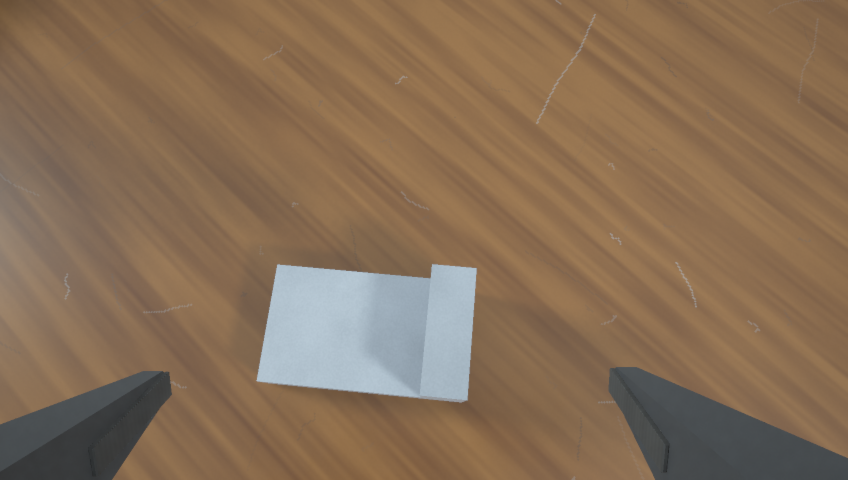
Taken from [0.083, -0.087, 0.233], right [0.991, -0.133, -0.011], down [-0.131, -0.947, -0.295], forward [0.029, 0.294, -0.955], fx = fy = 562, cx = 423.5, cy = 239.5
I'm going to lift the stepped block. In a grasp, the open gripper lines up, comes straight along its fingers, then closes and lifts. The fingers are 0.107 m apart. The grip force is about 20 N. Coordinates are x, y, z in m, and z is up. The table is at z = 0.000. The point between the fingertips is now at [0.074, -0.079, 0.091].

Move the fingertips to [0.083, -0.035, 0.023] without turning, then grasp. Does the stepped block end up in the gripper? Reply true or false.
true

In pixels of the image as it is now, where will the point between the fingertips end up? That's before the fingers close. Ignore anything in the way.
[412, 271]

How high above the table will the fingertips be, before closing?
0.023 m

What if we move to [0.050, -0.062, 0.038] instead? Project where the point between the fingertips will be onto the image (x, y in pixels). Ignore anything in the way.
[325, 350]

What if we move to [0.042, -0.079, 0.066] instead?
[284, 401]

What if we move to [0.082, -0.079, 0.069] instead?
[423, 381]

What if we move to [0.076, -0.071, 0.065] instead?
[400, 360]
